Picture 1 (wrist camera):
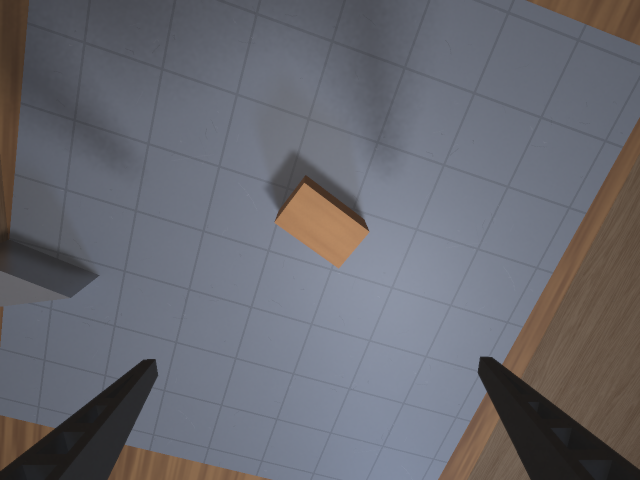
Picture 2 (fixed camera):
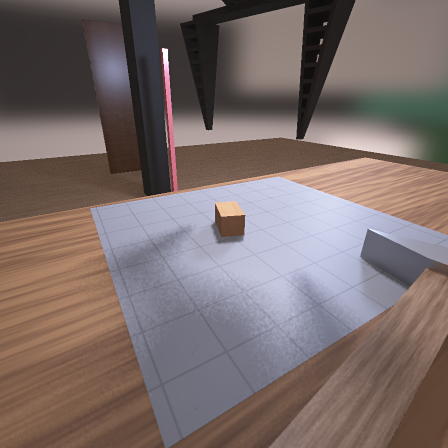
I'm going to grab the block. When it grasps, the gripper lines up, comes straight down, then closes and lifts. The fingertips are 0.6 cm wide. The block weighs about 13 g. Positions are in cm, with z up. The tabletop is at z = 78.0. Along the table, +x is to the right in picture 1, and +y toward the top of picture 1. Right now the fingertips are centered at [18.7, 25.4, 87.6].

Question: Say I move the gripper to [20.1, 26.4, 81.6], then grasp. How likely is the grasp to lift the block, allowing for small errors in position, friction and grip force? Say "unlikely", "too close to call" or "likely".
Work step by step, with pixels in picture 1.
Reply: Open fingertips: [233, 268] and [460, 266]
Their height above the table: 3.6 cm
Way in: clear.
Between the pads: nothing. They close 1.3 cm short of it.
Answer: unlikely

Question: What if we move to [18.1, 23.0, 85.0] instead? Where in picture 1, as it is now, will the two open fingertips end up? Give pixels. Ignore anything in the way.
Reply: [174, 377] and [432, 375]

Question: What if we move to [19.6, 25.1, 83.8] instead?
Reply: [212, 315] and [463, 314]
